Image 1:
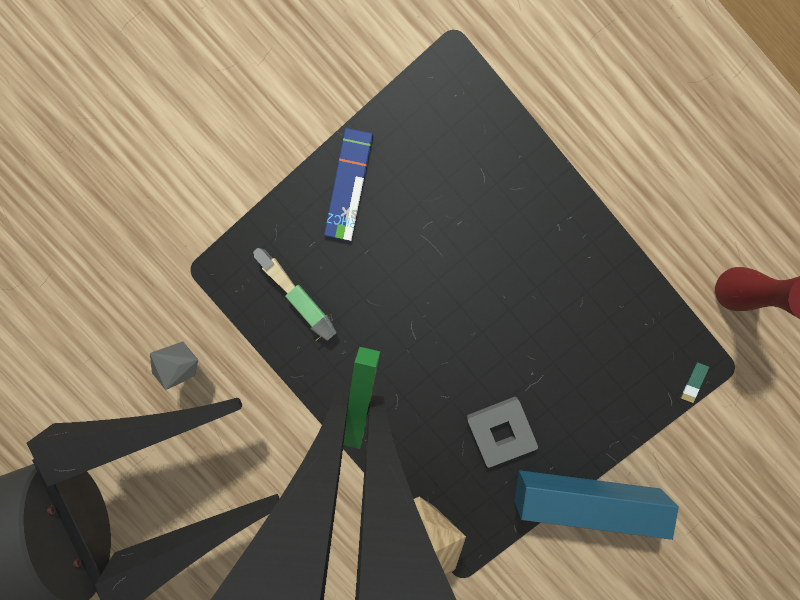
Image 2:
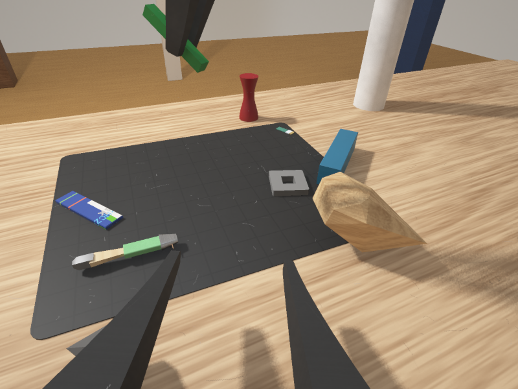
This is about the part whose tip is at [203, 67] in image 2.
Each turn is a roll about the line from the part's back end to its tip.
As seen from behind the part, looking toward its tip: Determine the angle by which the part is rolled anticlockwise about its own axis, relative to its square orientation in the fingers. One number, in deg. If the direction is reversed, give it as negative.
-9
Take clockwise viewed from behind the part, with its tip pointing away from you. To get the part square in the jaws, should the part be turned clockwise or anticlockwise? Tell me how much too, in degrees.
anticlockwise, 9°
